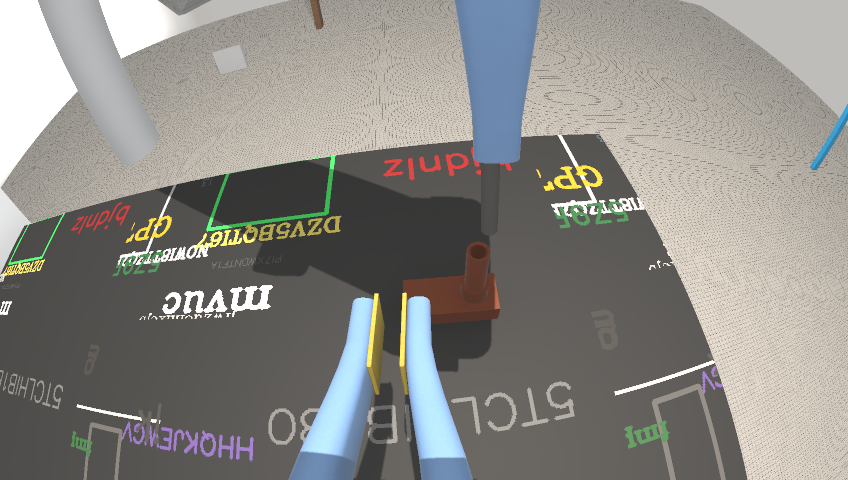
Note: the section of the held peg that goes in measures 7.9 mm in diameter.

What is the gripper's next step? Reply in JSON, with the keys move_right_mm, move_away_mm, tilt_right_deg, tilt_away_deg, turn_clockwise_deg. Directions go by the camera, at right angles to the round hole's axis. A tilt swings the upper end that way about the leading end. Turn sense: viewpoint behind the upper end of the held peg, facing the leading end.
{"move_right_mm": -3.9, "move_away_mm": -4.8, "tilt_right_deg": 4, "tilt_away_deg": -4, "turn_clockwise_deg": 0}
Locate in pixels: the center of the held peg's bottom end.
(489, 229)
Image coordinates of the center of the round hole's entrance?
(478, 251)
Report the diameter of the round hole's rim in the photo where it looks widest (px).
17 px
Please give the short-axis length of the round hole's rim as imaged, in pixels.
14 px
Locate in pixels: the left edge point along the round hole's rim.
(470, 250)
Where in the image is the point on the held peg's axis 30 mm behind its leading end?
(490, 179)
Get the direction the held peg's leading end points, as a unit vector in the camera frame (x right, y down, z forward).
[0.11, 0.66, 0.74]
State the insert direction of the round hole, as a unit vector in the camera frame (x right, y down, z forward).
[0.06, 0.60, 0.79]
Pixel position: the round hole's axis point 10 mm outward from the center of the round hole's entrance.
(479, 238)
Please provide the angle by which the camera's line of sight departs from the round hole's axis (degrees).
36°
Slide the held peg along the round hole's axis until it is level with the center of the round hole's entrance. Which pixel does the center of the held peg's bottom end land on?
(487, 244)
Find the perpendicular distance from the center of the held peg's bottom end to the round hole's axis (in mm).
6 mm
